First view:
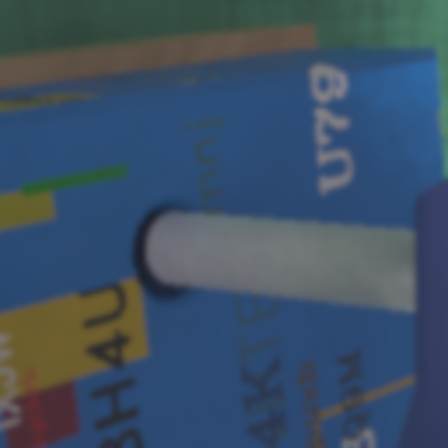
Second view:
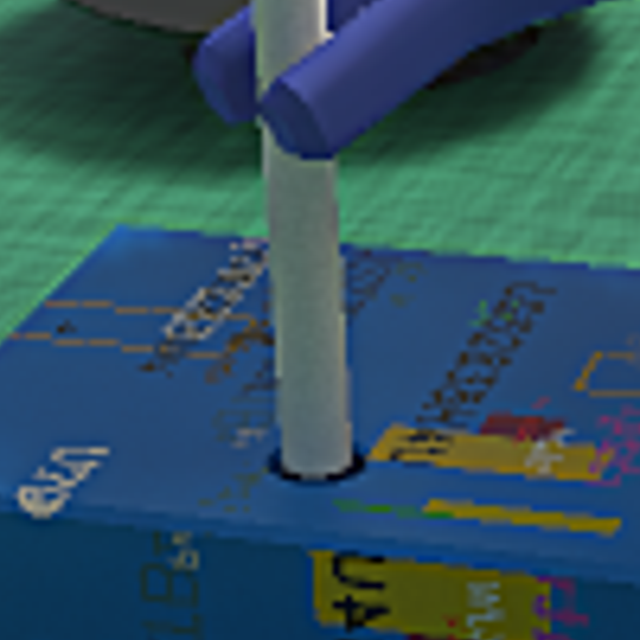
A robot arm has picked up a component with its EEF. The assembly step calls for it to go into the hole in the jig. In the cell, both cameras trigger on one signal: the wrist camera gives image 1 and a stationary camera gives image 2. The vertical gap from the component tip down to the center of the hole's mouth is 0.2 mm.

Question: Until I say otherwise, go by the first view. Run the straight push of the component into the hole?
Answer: Yes. It's lined up and straight, so push it straight in.
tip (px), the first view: (174, 248)
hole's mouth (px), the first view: (173, 252)
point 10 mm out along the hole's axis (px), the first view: (253, 260)
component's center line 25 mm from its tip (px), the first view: (386, 268)
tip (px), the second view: (317, 460)
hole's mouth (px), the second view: (318, 460)
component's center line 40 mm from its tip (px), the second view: (292, 53)
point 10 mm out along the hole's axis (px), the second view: (312, 361)
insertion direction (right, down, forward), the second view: [0.07, 0.94, 0.33]
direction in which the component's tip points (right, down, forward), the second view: [0.07, 0.94, 0.34]
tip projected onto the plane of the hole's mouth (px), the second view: (317, 462)
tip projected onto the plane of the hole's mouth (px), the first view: (172, 247)
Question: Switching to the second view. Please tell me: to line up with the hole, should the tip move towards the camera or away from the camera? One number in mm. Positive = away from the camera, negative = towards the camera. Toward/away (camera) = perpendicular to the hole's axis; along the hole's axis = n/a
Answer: 0
